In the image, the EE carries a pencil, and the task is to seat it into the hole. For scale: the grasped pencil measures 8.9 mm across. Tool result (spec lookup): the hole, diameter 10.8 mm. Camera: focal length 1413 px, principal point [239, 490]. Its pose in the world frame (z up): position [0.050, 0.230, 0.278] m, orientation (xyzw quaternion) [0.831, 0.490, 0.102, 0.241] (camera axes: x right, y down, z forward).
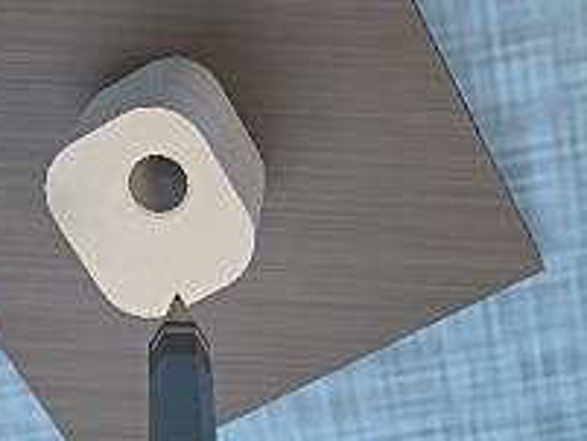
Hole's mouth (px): [157, 185]
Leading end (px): [177, 296]
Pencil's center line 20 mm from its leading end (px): [179, 351]
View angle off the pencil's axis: 23°
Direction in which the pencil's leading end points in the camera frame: [-0.05, -0.51, 0.86]
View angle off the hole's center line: 19°
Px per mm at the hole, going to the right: 5.6
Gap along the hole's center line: 3.83 cm
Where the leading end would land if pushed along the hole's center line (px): [199, 215]
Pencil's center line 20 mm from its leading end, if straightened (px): [162, 349]

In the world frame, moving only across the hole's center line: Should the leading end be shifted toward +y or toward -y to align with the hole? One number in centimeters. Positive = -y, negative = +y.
0.38

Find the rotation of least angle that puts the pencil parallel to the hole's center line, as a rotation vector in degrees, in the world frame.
[6, -4, 0]

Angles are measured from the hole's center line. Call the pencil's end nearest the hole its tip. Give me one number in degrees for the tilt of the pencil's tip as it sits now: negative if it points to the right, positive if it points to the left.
+7°

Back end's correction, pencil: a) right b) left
b

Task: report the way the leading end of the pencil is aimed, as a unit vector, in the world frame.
[-0.07, -0.10, -0.99]

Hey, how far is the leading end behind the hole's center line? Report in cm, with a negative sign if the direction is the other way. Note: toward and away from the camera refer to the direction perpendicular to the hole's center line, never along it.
0.27

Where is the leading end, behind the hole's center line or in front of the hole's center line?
Behind

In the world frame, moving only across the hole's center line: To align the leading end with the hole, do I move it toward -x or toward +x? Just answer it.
-x

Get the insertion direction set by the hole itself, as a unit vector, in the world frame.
[0.00, 0.00, -1.00]
